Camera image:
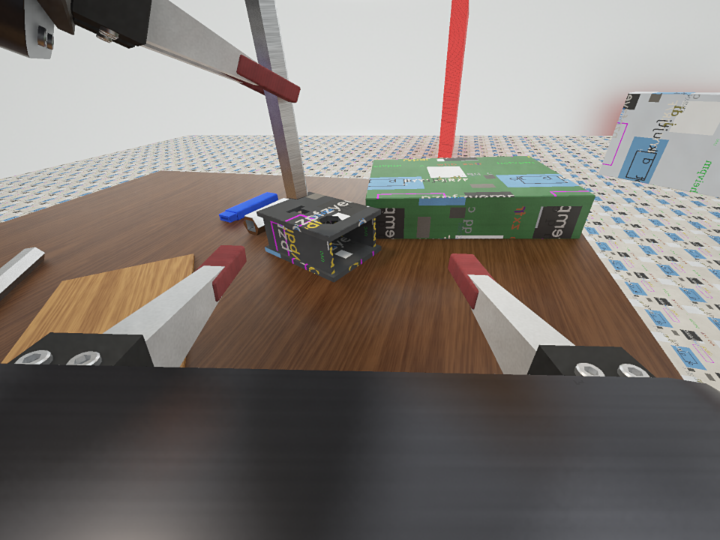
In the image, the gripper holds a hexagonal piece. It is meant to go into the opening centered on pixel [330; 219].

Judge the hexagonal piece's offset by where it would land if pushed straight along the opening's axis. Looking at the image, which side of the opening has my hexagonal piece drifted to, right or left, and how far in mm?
Left, 18 mm

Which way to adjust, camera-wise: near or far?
Far.

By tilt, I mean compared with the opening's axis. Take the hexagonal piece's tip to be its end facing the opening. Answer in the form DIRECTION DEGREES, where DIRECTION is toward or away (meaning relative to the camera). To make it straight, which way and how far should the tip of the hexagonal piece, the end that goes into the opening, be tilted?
toward 4

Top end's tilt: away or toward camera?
toward

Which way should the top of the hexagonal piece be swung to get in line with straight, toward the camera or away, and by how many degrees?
Away from the camera, 4°

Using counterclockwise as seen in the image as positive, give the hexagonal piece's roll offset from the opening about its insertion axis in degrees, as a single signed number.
-14
